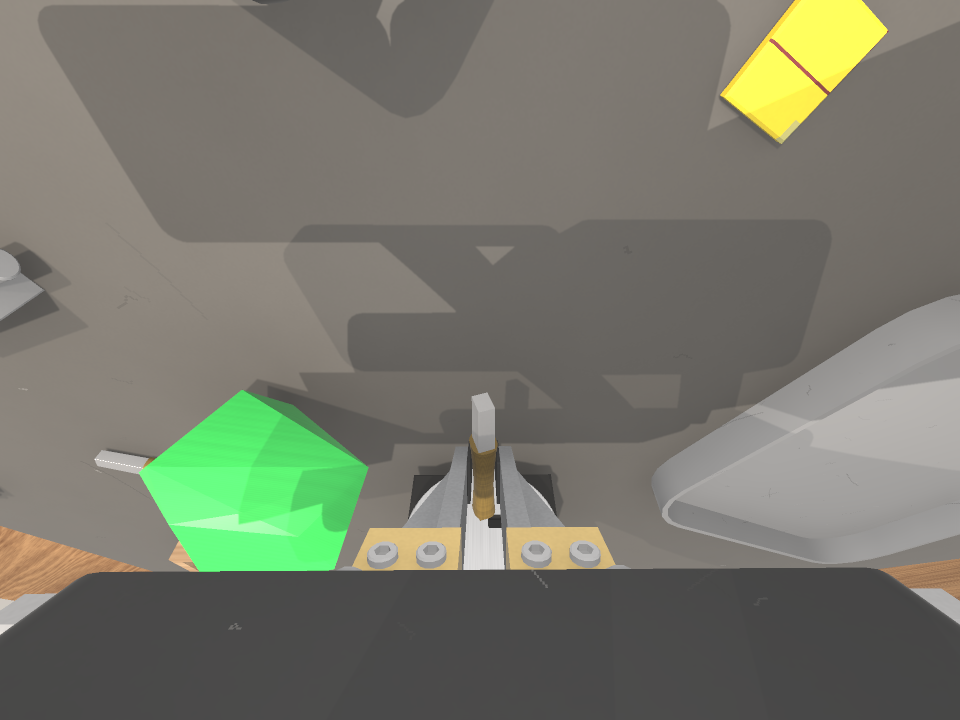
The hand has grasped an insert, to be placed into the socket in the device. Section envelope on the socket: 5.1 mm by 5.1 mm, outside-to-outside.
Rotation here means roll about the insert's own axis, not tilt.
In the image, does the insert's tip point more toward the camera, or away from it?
Away
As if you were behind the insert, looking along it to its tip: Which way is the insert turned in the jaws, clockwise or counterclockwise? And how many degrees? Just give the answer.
19° counterclockwise
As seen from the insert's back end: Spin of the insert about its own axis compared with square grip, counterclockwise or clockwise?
Counterclockwise
